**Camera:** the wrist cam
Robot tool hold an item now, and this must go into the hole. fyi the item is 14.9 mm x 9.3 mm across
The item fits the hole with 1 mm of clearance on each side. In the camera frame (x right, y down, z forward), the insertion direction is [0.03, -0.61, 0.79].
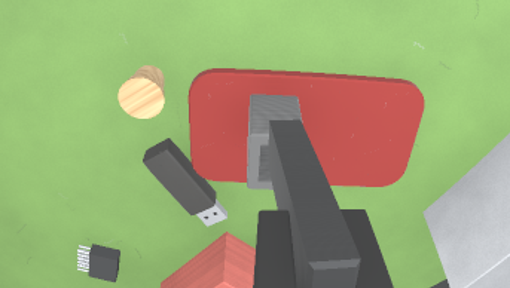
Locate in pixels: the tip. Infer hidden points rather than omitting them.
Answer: (283,141)
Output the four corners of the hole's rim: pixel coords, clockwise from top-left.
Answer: (260,144), (292,145), (288,182), (257,181)
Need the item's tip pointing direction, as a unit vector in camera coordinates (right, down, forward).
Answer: [-0.04, -0.46, 0.89]
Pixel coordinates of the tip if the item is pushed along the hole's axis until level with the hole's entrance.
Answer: (280,112)
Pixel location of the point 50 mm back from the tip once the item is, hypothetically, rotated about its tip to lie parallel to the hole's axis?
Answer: (294,273)
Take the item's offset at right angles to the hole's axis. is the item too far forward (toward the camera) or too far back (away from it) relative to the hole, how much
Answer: too far forward, 21.8 mm
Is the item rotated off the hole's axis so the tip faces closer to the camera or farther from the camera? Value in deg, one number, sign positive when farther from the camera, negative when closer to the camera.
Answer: 10
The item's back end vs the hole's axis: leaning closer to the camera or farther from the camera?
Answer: closer
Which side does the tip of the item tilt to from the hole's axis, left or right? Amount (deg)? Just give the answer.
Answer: left, 5°
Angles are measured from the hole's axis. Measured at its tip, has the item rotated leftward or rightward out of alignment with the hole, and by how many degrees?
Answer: Leftward, 5°
